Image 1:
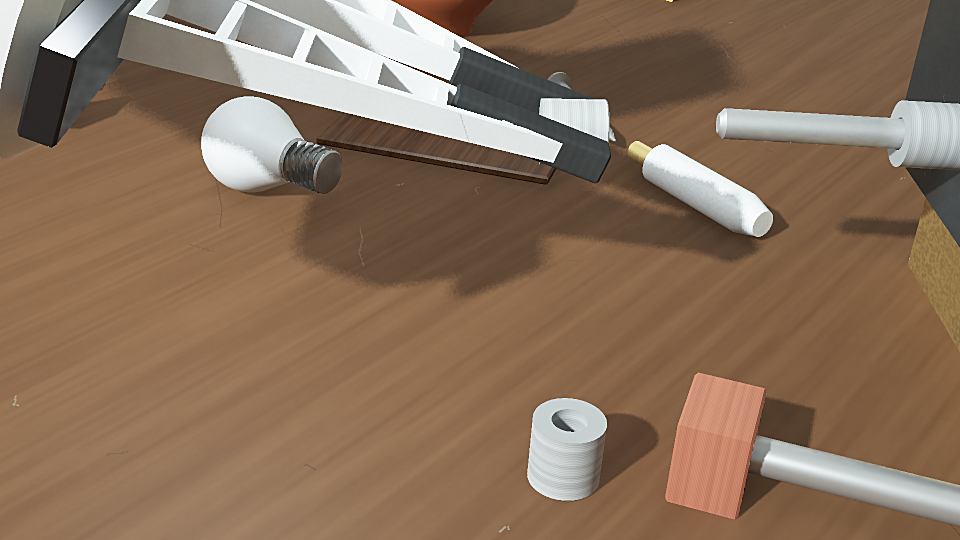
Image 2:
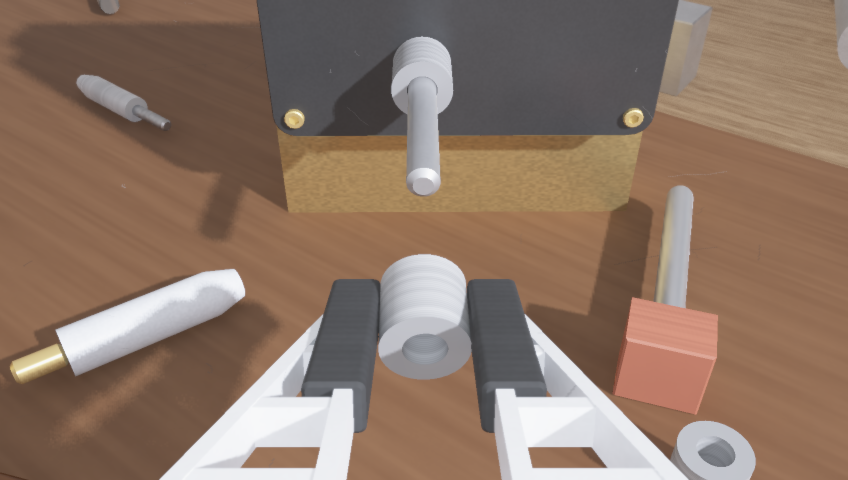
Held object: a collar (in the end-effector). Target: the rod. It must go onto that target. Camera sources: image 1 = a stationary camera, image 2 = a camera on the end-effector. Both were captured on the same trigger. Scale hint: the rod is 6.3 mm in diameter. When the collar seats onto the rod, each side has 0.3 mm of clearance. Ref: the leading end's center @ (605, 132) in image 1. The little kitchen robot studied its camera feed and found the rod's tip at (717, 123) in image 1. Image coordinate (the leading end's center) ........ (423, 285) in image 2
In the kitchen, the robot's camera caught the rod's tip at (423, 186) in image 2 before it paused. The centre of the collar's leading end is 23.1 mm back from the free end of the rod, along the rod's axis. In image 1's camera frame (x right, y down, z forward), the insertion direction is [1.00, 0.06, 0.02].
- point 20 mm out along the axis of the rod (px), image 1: (622, 117)
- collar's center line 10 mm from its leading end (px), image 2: (424, 330)
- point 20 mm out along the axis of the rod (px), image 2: (424, 255)
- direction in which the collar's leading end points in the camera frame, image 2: [-0.02, -0.64, 0.76]
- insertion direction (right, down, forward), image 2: [-0.01, -0.62, 0.79]
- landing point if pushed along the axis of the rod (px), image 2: (422, 202)
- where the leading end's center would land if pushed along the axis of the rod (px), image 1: (715, 139)
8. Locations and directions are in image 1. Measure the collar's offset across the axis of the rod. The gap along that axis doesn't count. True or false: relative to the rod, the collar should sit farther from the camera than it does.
False
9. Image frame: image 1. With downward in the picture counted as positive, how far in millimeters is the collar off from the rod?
+3.4 mm
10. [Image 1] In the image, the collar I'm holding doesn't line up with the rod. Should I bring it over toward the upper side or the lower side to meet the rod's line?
upper
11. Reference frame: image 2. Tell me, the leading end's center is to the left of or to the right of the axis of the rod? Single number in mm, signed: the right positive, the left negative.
-0.2
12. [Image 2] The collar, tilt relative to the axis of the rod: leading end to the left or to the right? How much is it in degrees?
left, 1°
